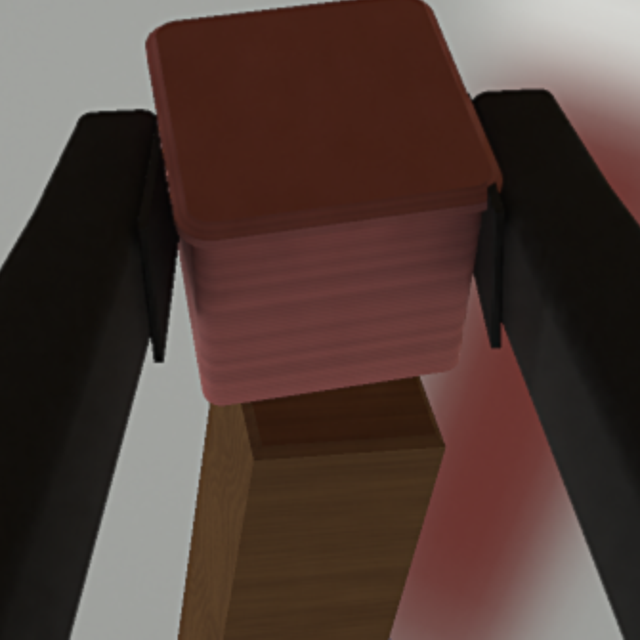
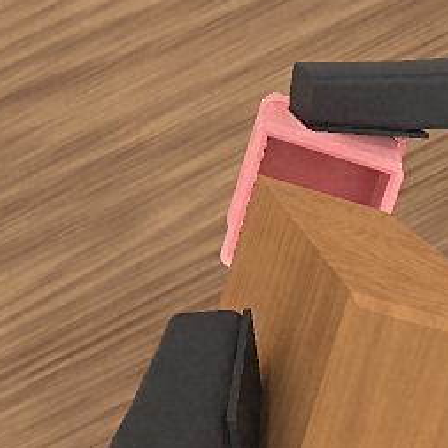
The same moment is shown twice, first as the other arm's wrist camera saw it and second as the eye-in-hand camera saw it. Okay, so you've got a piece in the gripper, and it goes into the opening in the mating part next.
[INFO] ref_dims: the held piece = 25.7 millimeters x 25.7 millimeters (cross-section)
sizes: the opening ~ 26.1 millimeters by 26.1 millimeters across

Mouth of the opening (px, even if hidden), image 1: (309,285)
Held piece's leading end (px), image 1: (330,373)
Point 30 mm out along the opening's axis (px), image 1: (306,419)
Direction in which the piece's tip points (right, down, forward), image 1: [0.11, -0.80, -0.59]
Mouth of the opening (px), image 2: (310,216)
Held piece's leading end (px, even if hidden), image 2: (302,256)
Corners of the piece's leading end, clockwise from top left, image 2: (261,181), (377,215), (341,329), (226,298)
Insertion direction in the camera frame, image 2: [0.01, -0.32, 0.95]
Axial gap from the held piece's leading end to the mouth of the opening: 19.7 mm
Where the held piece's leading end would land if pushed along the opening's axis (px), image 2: (305,230)
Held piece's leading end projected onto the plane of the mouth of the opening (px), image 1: (334,281)
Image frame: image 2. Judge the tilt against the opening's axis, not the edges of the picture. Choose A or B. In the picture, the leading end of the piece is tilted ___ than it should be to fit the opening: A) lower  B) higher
A
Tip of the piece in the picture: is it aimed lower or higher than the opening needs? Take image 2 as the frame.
lower
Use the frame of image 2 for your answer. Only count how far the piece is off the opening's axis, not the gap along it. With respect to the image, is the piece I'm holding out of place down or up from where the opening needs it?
down
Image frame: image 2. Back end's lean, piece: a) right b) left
a
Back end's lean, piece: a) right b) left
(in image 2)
a
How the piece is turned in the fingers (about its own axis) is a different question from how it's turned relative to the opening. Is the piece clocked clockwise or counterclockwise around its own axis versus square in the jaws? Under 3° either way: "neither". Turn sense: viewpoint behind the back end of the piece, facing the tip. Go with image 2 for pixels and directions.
Clockwise
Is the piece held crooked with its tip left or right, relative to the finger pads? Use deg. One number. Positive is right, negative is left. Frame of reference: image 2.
-10
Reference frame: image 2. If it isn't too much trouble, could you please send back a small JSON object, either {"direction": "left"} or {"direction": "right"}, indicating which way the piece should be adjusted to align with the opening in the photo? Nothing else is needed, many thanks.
{"direction": "right"}
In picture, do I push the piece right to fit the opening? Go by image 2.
Yes
